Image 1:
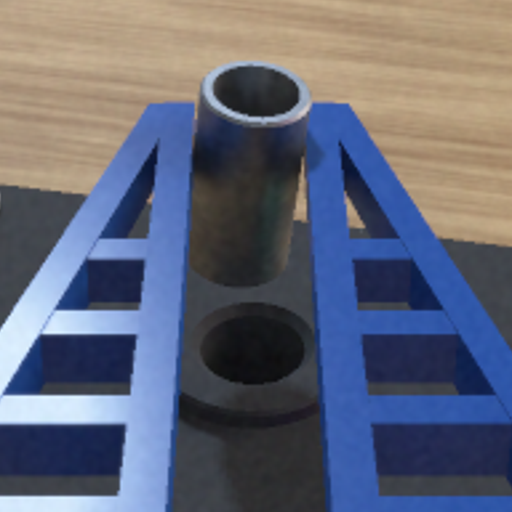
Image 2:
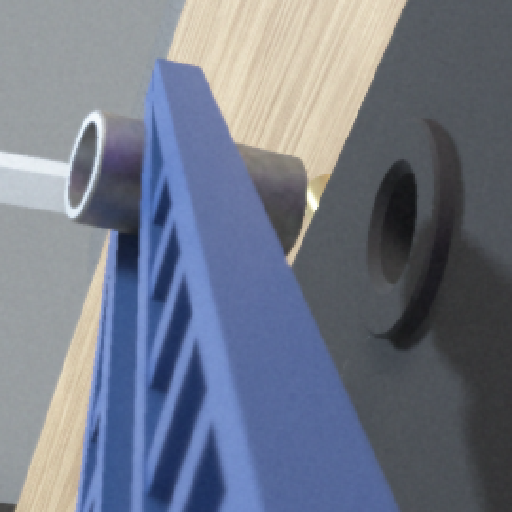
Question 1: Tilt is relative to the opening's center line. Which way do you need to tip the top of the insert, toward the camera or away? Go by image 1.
away

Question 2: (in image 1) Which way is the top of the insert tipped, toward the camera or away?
toward

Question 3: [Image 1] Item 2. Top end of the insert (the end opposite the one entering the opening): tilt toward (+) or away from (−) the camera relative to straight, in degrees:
4°

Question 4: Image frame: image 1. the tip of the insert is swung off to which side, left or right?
left

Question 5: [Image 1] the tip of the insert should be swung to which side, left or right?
right

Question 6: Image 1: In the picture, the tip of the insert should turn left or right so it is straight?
right

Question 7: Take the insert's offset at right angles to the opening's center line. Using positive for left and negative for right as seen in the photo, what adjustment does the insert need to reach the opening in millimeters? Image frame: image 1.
-1.6 mm

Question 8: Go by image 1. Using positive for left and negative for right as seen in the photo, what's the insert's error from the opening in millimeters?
+1.6 mm

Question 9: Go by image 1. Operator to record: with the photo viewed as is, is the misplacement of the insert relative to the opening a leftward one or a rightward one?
Leftward

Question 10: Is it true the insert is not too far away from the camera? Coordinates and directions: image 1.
No
